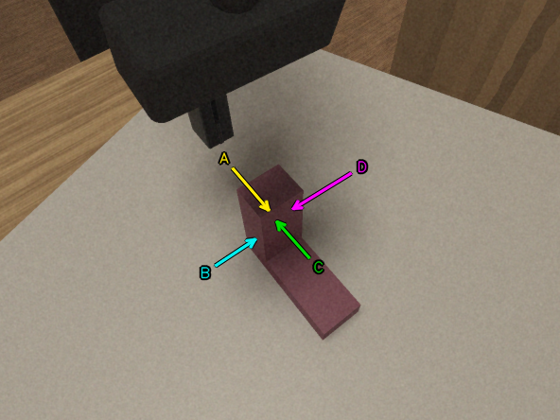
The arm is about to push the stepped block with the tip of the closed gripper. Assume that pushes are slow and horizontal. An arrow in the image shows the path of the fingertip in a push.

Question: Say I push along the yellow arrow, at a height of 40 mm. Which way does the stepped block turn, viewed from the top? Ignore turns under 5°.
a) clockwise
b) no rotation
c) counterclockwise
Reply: b
